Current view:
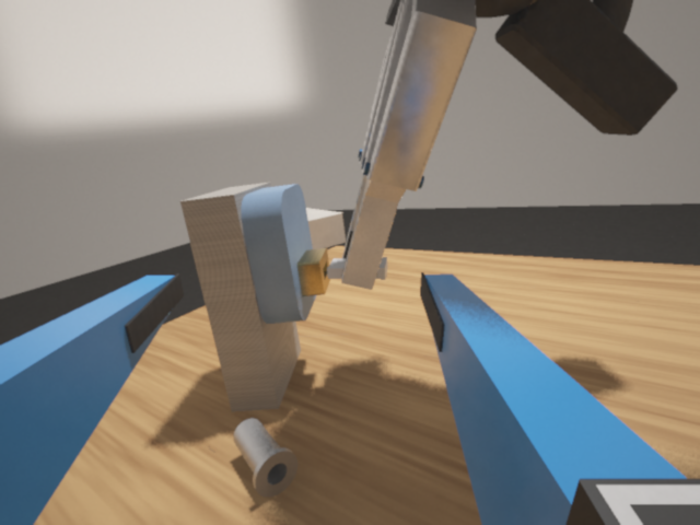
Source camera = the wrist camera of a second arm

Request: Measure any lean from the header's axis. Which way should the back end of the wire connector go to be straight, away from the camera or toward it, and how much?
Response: Away from the camera, 4 degrees.
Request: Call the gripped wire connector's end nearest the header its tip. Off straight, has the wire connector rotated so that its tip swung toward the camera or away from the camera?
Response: Away from the camera
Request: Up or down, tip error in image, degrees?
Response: Up 5°
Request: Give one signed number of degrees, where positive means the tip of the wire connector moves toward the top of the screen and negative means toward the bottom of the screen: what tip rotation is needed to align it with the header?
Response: -5
